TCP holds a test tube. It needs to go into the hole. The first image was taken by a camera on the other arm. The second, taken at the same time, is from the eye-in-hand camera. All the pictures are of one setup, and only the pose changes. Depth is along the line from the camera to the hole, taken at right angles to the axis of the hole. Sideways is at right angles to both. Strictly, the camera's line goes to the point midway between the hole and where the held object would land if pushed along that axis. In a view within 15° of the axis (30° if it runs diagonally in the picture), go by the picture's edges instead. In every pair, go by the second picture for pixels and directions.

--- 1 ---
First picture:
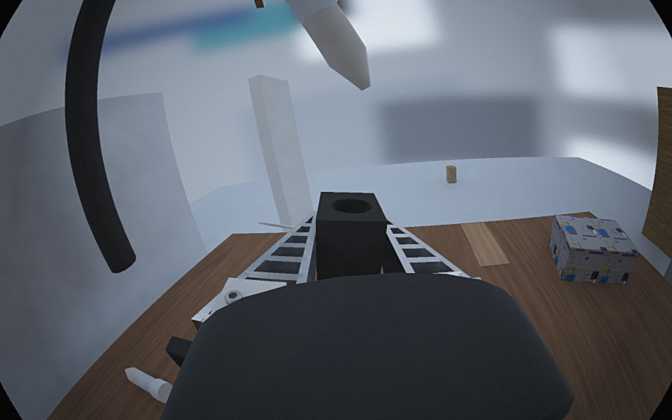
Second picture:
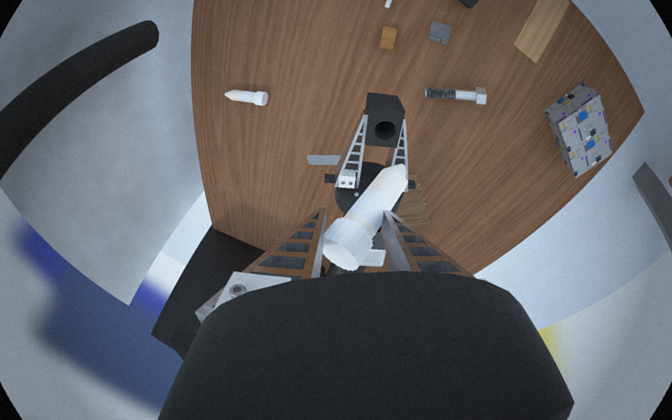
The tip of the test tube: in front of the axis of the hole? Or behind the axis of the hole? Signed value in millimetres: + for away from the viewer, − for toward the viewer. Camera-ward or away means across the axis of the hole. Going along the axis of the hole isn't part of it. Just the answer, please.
-1.0

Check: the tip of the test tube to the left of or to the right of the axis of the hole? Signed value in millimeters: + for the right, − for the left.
5.8

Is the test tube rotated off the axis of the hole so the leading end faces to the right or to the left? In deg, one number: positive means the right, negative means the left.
29

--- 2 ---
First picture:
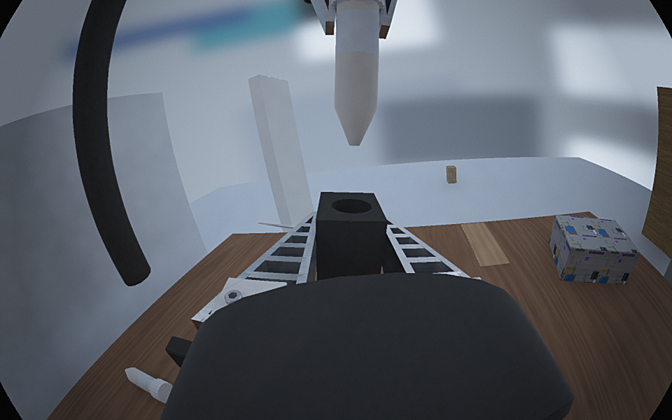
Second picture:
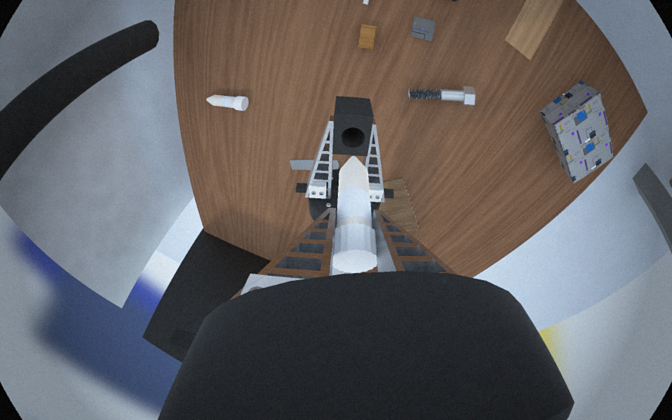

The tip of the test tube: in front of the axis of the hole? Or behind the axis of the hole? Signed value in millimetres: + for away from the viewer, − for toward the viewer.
0.0

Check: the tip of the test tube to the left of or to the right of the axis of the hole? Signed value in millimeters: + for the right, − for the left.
0.0

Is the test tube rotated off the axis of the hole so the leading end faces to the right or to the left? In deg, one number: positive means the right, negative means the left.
0

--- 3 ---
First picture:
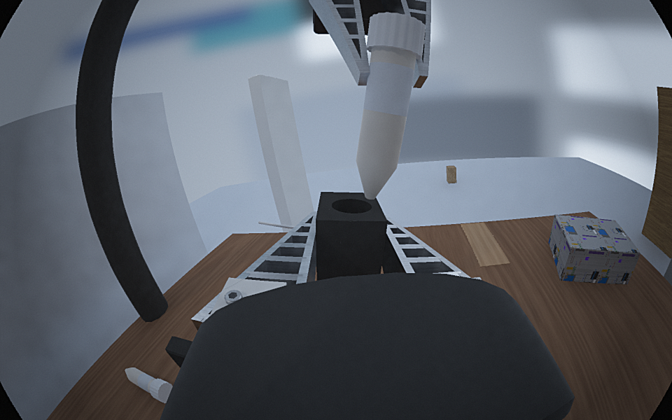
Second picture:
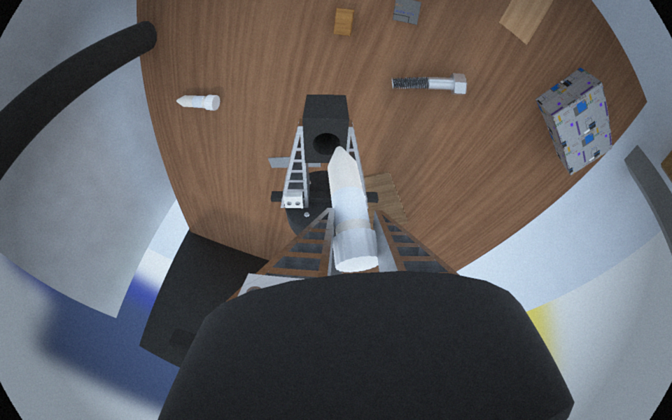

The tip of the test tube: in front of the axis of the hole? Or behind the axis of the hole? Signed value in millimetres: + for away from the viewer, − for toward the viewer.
0.9

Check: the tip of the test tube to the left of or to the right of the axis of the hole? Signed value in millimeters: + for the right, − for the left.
8.7

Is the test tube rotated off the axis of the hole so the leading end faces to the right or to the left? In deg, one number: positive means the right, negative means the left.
-5

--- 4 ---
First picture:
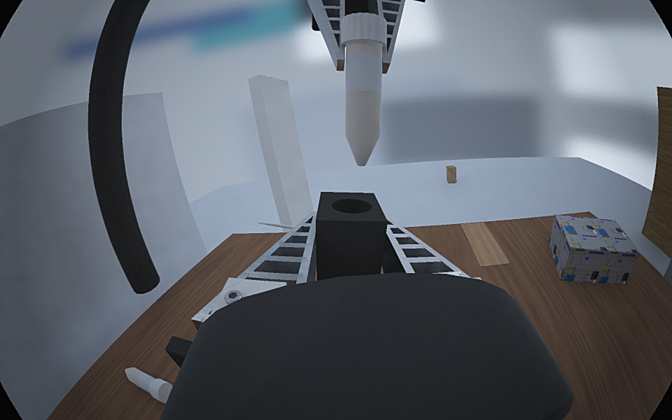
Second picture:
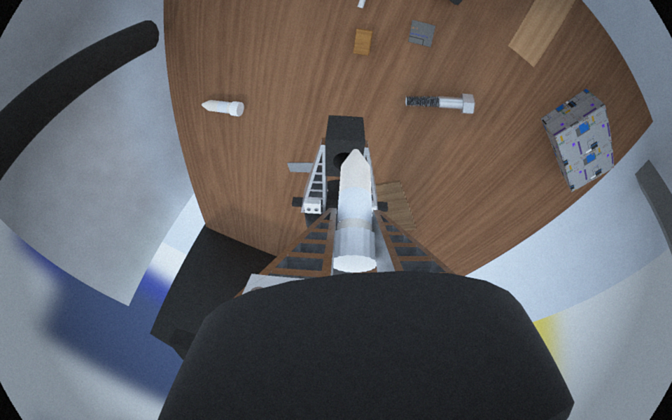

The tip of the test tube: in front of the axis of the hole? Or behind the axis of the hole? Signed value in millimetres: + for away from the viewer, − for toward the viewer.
-23.2

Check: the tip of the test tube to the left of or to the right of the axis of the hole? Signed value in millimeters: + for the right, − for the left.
8.2

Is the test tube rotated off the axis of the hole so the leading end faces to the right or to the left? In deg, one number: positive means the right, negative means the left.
1

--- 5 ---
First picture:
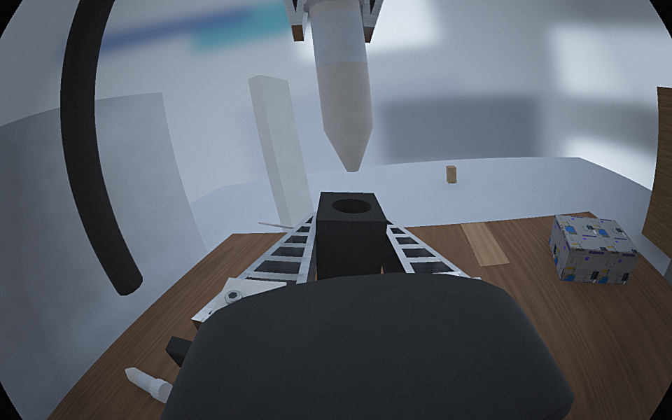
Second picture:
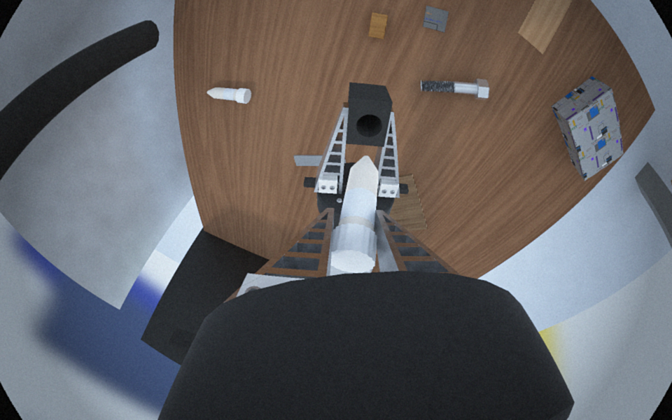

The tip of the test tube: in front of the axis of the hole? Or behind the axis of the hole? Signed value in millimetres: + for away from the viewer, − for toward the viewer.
14.8

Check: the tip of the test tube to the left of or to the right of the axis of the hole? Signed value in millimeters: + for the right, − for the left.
-5.0

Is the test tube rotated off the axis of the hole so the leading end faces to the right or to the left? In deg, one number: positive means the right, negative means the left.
8

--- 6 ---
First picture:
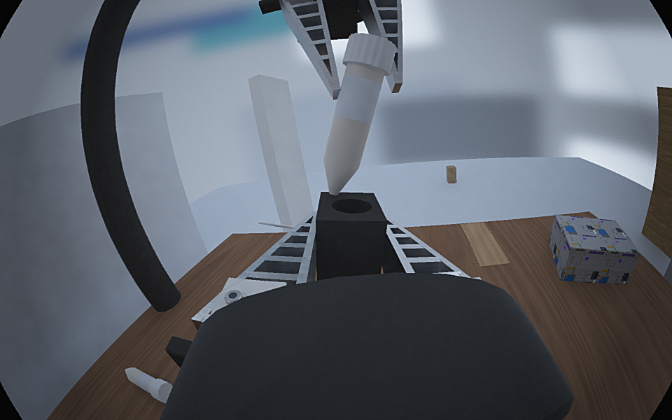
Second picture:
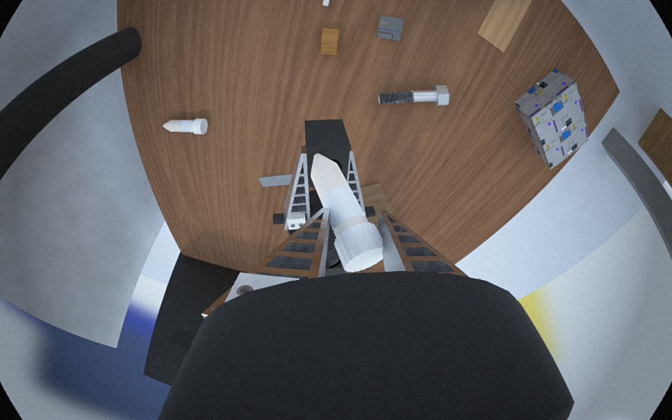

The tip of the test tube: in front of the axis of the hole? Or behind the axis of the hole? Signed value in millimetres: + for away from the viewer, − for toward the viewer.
-15.3

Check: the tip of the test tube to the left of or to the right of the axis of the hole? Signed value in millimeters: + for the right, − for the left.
-7.2

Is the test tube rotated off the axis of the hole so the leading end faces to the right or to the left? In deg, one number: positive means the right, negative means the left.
-12
